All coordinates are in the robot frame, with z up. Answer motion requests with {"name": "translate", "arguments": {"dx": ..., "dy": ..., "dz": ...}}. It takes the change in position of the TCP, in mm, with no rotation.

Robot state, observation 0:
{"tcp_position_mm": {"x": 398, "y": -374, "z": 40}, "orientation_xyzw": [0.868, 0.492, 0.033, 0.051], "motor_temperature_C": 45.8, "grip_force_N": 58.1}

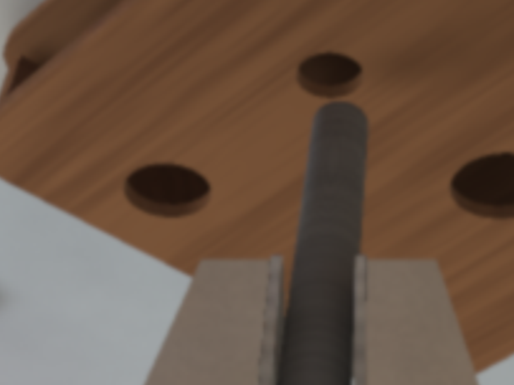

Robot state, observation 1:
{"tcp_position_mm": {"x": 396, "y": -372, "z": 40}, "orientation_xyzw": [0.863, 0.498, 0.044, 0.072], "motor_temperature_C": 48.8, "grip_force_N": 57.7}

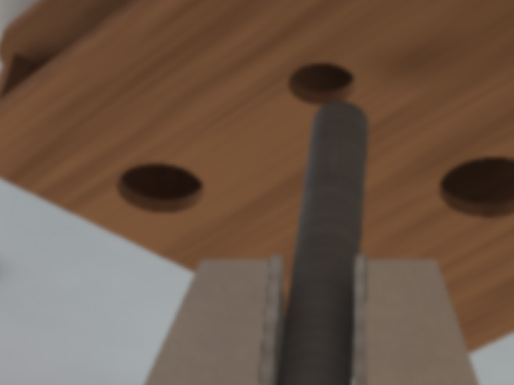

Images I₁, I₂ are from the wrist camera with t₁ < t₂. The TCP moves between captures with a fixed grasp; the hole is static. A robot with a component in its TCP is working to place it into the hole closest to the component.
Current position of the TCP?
{"x": 396, "y": -372, "z": 40}
